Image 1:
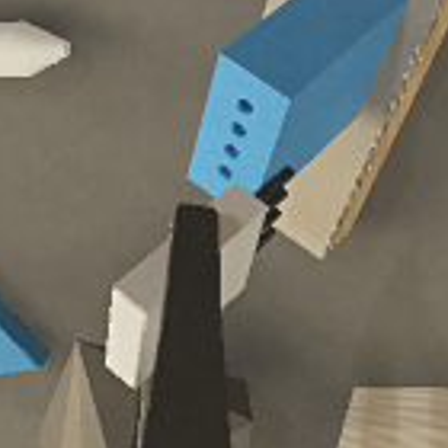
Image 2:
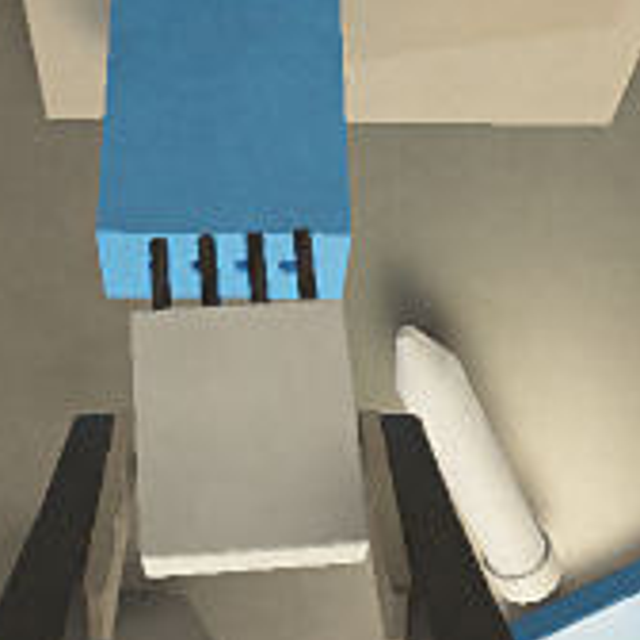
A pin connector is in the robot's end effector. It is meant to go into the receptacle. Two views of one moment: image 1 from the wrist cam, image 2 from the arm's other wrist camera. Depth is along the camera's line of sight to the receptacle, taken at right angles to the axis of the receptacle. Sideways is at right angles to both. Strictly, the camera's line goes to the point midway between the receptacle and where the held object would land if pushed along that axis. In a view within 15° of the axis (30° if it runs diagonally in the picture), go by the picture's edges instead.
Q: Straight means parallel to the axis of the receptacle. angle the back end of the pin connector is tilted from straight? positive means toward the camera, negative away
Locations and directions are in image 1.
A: -5°
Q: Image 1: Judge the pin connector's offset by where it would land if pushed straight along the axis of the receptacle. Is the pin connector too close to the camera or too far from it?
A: Too close
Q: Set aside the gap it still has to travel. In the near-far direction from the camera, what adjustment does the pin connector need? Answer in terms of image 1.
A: Move it farther from the camera.
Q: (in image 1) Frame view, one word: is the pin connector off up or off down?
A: down
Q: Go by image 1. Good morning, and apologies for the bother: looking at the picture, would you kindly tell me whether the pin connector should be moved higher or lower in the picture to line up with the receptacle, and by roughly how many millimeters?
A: Higher, by 12 mm
